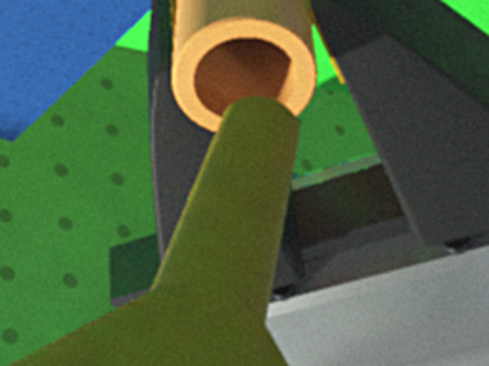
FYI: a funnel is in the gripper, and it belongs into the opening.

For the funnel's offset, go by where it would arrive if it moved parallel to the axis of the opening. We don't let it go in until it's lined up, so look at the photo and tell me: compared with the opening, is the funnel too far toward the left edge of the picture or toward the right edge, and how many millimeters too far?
Toward the right edge, 1.9 mm
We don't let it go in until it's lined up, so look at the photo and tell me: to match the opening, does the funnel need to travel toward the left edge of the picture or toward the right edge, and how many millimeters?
Toward the left edge, 1.9 mm
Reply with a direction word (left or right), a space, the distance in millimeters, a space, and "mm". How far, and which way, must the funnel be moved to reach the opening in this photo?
left 1.9 mm
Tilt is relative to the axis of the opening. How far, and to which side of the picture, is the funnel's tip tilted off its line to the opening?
11° to the right
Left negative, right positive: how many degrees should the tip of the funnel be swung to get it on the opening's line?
-11°
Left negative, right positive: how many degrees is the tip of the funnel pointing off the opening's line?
11°
